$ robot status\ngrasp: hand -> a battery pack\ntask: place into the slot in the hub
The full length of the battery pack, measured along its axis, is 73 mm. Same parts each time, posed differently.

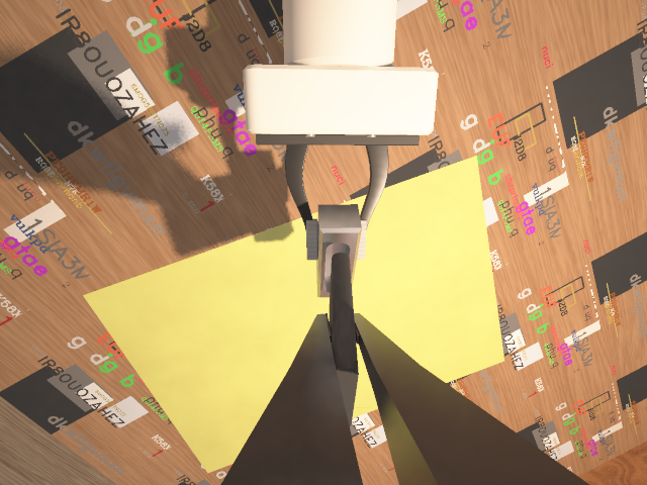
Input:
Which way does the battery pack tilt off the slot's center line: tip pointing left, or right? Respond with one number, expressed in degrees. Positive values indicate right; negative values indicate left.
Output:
2.4
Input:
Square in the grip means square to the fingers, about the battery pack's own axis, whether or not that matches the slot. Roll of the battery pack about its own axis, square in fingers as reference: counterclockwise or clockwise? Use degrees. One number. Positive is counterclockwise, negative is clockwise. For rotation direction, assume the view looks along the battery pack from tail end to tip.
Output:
-0.4
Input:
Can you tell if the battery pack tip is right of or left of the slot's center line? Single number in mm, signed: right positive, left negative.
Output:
1
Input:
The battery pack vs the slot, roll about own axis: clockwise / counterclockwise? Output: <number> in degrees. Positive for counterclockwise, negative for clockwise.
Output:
0.2

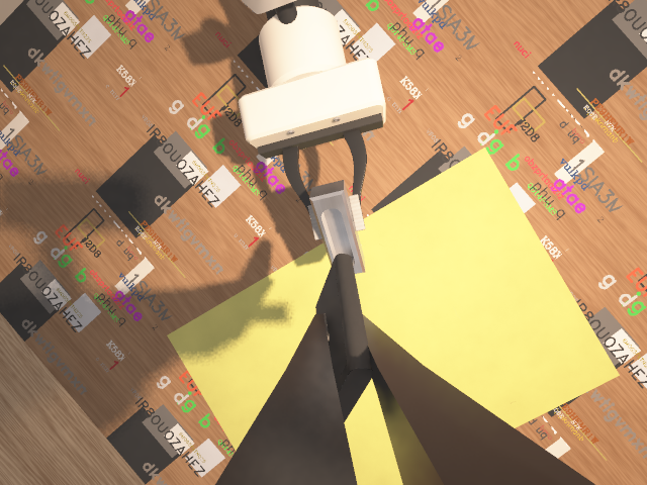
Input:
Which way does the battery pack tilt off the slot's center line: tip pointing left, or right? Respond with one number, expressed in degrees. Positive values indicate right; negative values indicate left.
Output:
-6.5
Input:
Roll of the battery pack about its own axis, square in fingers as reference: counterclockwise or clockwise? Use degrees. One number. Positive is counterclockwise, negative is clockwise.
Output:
-15.1
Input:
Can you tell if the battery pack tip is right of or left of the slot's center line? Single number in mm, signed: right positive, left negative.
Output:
-2
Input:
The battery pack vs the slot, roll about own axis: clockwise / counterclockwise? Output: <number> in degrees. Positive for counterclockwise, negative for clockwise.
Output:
-31.9

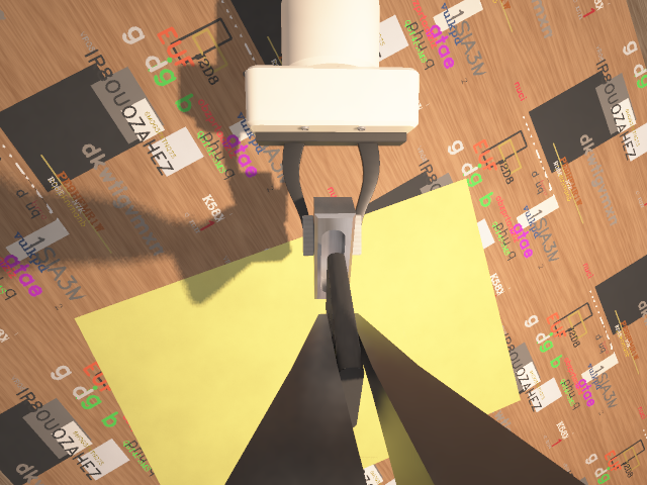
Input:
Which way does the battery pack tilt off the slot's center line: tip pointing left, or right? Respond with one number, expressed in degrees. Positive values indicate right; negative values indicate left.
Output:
0.0
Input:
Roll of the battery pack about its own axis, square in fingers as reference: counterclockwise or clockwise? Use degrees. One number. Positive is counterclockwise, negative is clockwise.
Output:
0.0
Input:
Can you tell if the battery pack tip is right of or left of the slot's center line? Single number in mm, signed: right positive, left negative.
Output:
0
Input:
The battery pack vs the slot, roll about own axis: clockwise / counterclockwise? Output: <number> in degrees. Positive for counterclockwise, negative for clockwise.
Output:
0.0

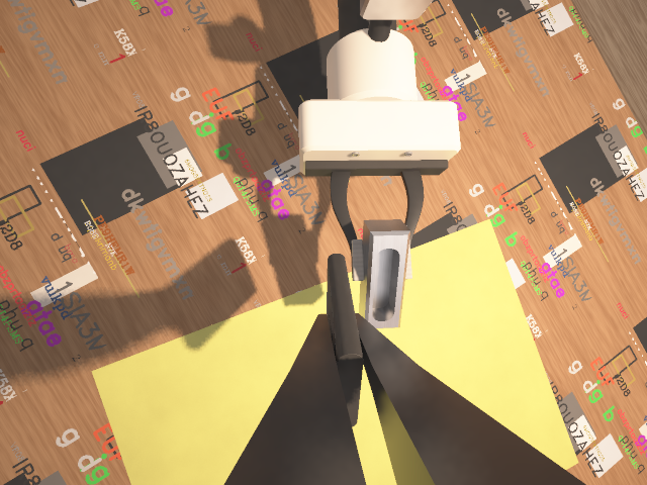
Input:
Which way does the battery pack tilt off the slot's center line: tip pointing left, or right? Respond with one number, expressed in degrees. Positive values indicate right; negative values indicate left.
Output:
4.2
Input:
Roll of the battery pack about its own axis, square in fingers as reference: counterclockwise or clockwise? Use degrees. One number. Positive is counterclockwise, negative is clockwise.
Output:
0.1
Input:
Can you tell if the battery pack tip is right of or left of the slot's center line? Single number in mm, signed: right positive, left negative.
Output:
-29
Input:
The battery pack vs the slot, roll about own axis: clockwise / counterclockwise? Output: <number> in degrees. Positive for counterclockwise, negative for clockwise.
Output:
0.0

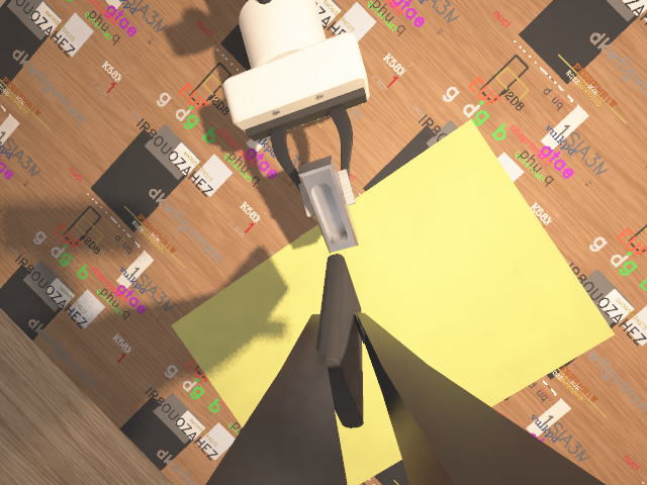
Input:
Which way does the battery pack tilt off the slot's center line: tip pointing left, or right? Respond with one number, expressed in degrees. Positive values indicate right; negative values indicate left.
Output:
3.1
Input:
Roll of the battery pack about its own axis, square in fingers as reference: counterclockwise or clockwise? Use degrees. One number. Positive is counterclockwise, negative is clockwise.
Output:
18.3
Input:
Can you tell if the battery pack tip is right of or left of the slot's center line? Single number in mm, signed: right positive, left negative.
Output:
9
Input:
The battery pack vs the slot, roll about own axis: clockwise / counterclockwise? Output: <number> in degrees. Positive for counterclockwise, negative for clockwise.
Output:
-1.5

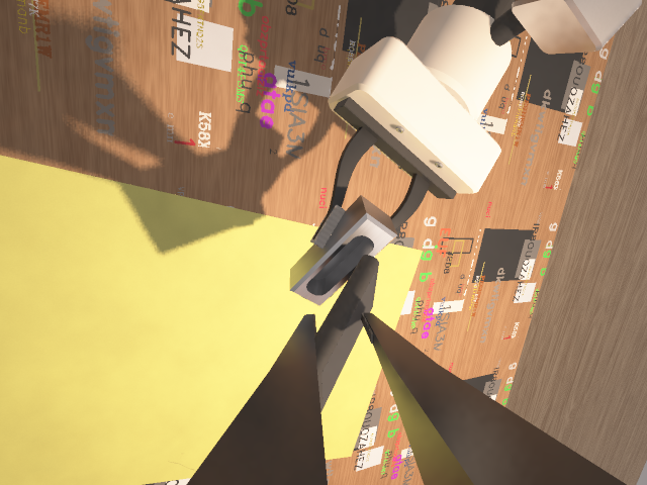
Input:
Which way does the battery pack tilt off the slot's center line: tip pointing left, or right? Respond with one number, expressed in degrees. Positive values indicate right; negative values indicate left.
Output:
31.3
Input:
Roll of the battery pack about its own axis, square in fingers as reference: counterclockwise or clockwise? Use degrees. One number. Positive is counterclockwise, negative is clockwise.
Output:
2.6
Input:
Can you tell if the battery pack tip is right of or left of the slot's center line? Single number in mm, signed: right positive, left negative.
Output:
15
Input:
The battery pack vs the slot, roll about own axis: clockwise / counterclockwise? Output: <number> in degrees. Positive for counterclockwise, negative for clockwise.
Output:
38.1

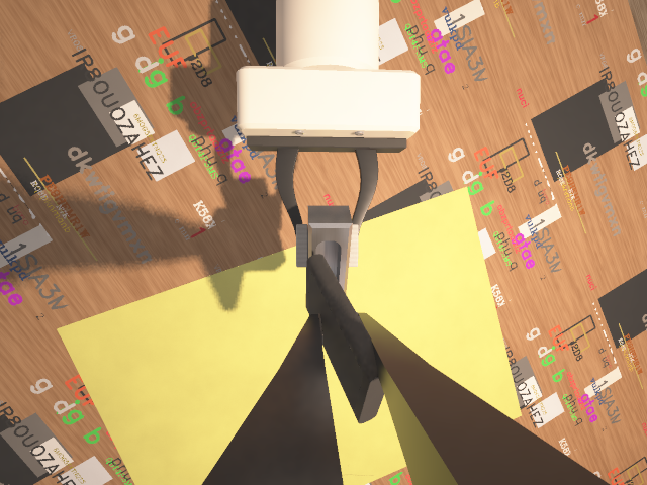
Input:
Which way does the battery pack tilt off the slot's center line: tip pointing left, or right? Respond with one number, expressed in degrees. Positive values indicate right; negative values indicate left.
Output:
-18.9
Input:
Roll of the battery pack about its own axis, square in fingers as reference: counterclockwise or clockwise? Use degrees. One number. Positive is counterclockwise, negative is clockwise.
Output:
-1.3
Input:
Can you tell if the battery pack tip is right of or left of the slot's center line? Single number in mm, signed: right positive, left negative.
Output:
-8
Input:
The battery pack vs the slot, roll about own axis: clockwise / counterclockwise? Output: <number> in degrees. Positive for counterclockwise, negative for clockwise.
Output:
0.7

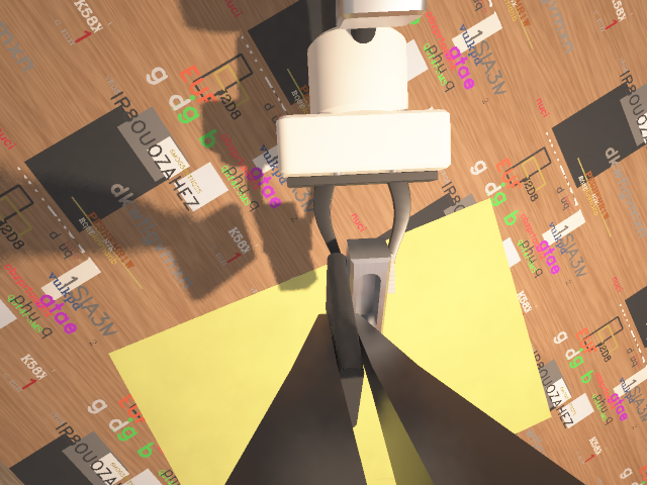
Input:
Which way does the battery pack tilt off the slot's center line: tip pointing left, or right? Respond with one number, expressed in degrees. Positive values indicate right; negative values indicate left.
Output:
0.0
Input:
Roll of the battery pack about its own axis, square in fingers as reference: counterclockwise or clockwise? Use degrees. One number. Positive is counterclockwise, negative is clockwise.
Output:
0.0
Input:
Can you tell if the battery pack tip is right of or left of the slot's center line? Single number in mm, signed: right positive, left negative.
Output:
-18
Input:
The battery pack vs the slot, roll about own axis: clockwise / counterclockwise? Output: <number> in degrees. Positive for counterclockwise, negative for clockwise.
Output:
-2.5
